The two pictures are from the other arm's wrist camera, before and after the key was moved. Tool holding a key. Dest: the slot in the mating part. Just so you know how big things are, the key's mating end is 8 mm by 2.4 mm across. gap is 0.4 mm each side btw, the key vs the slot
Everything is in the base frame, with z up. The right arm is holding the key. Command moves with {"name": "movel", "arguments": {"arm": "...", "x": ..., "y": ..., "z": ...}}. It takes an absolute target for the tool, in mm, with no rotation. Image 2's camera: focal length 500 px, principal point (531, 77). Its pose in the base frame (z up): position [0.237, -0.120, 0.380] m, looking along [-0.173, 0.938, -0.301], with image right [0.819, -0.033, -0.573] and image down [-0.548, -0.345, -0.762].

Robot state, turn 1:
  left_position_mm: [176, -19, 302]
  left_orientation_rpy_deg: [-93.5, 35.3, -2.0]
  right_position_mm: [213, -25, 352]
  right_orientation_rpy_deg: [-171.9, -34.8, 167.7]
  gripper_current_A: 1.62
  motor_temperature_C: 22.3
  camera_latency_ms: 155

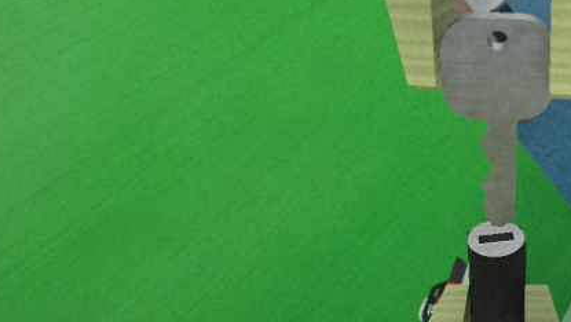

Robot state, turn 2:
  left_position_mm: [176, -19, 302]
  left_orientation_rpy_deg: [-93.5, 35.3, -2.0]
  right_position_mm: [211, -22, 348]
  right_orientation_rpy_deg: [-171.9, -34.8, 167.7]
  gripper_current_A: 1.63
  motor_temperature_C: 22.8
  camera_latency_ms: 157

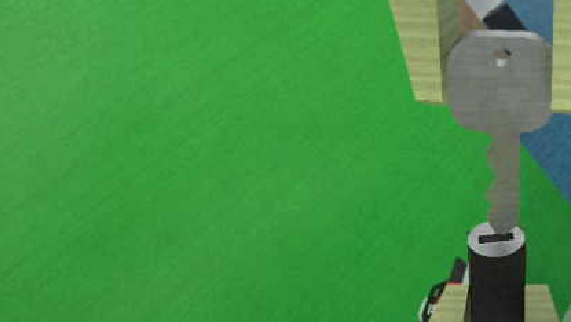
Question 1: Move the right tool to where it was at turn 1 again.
{"name": "movel", "arguments": {"arm": "right", "x": 213, "y": -25, "z": 352}}
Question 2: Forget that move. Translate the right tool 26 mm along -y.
{"name": "movel", "arguments": {"arm": "right", "x": 211, "y": -48, "z": 348}}
